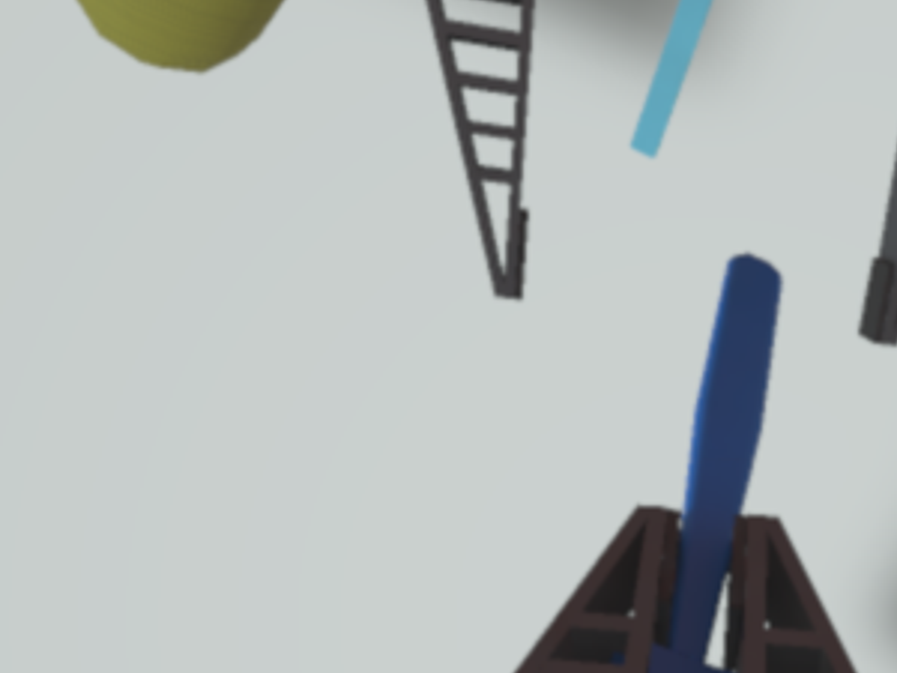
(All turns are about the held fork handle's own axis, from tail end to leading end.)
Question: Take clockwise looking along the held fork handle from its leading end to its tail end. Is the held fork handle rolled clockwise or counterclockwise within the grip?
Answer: counterclockwise
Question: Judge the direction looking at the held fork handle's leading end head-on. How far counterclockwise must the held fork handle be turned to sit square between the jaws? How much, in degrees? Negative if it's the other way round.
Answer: -18
